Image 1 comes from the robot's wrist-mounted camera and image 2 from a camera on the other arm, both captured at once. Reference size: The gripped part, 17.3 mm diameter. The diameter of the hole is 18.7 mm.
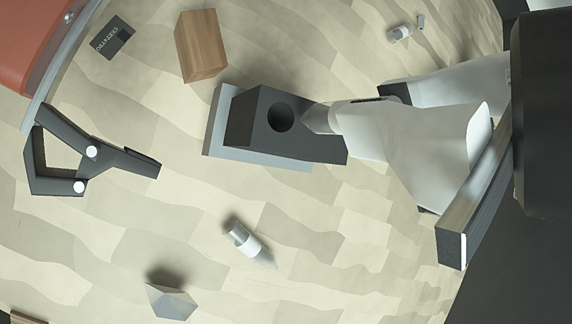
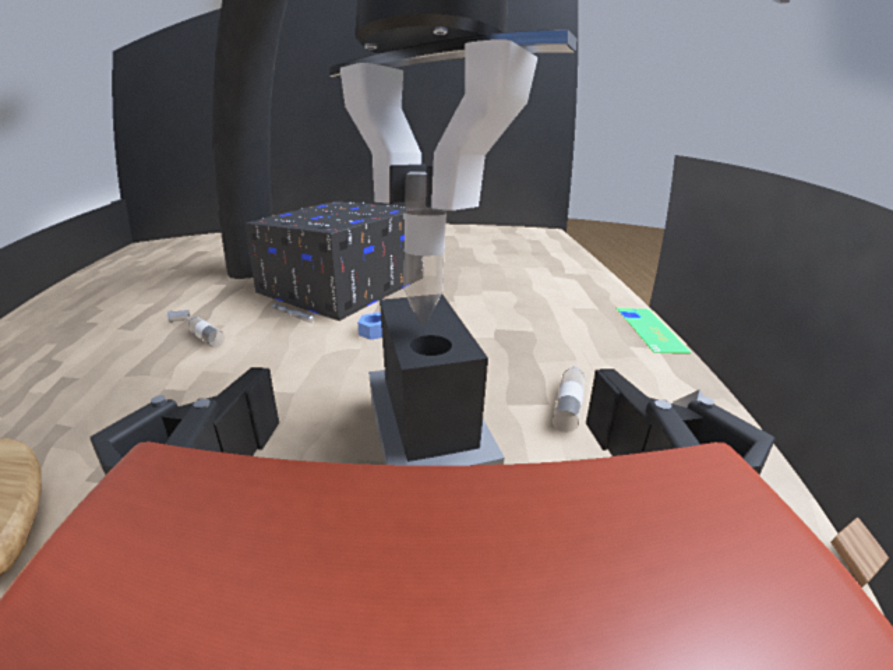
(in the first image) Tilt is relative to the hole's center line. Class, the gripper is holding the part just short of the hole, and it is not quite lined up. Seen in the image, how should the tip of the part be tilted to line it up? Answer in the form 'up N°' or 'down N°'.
down 2°
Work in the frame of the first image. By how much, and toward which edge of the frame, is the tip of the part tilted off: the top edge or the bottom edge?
2° toward the top edge
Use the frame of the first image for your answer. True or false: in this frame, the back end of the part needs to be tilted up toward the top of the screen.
True
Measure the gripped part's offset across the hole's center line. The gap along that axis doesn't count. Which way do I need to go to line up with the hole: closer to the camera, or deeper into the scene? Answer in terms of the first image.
Closer to the camera.
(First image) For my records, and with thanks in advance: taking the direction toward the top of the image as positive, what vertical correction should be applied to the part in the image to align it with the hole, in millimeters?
+3.1 mm
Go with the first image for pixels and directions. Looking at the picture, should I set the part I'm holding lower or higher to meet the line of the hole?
higher
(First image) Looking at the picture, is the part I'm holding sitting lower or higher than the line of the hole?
lower
